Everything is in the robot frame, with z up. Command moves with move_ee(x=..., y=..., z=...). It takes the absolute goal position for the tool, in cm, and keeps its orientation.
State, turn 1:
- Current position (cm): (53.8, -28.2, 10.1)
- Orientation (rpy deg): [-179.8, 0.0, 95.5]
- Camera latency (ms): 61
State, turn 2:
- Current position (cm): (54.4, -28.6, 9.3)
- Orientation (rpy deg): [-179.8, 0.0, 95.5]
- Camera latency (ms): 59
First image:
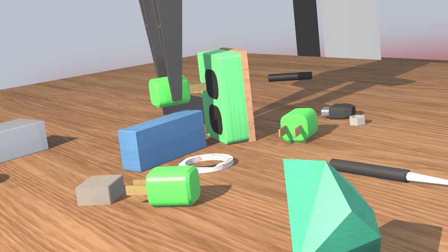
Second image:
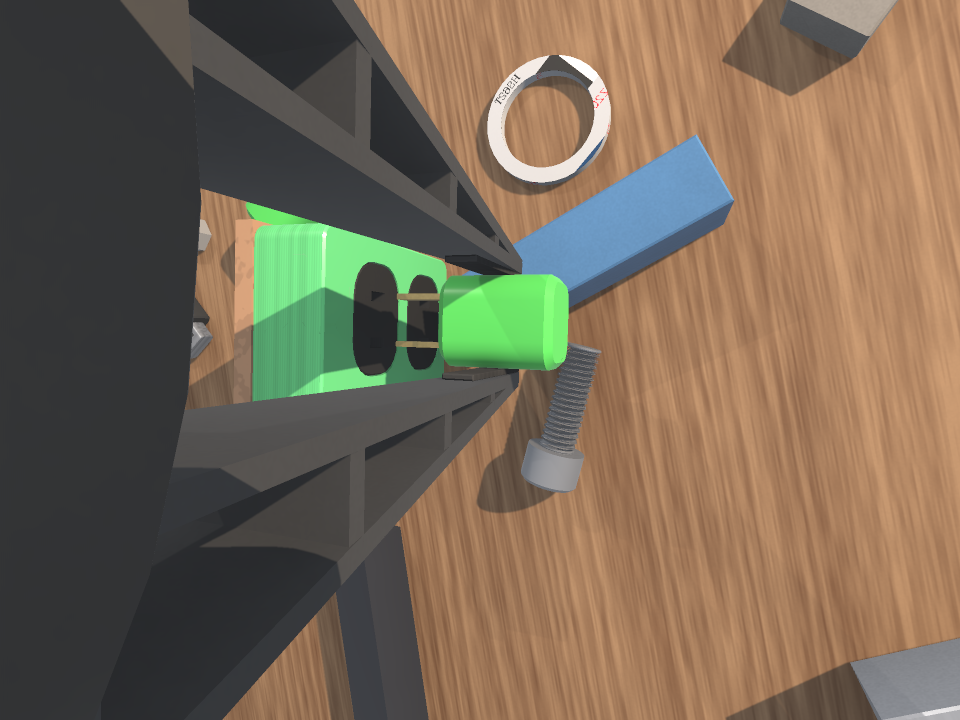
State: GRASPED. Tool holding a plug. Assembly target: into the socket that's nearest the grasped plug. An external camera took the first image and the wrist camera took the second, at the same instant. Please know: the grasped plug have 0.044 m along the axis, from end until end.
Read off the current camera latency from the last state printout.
59 ms

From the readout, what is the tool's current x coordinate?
54.4
